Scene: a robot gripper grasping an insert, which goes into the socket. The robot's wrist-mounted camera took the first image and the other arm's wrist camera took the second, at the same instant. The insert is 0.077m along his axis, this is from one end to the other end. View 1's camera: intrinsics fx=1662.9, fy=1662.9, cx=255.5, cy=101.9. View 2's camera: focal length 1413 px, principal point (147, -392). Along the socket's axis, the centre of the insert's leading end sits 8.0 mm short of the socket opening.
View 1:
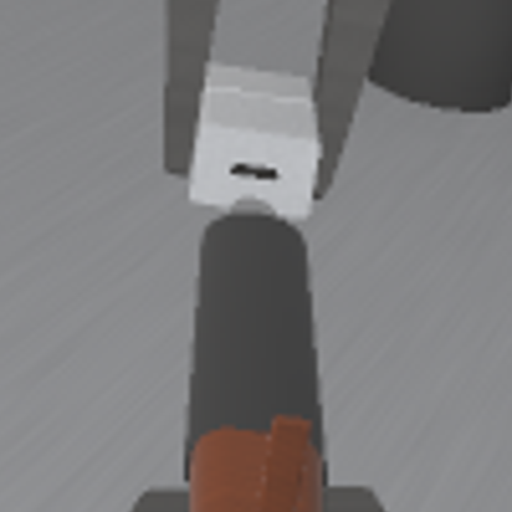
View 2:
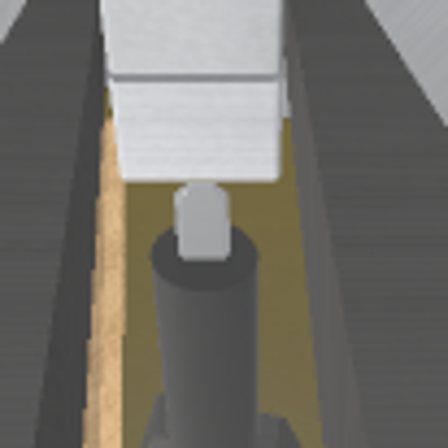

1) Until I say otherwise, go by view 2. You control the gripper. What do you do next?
It's lined up and straight, so push it straight in.
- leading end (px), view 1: (253, 199)
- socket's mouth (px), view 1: (254, 171)
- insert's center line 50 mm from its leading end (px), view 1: (255, 472)
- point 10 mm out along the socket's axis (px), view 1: (254, 206)
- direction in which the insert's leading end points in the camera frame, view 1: [0.00, -0.28, 0.96]
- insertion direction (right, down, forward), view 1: [0.00, -0.27, 0.96]
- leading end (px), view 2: (200, 184)
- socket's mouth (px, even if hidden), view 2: (199, 129)
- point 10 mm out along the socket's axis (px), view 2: (202, 197)
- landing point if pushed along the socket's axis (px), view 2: (198, 129)
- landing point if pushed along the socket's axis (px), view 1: (253, 171)
